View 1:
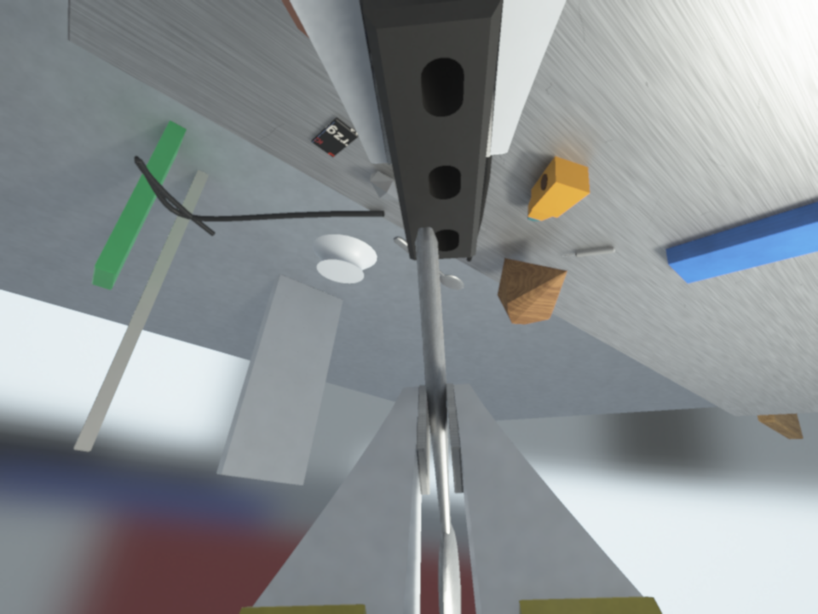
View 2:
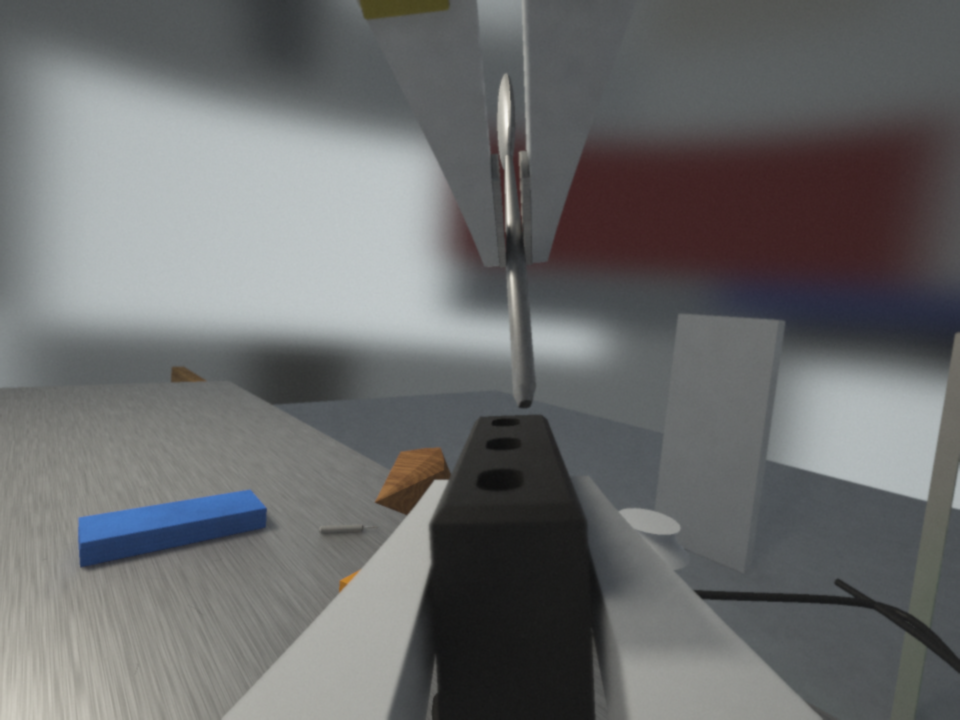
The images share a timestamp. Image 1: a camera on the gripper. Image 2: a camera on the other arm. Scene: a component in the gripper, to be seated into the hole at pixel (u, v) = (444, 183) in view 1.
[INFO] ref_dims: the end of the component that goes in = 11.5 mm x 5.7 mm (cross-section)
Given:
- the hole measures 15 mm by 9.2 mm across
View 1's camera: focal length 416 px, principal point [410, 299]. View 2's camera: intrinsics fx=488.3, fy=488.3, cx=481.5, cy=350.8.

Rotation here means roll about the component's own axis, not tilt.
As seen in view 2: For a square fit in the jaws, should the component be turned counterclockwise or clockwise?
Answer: Counterclockwise
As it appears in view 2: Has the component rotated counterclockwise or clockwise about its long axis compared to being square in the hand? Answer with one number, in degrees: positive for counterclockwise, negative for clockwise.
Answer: -8
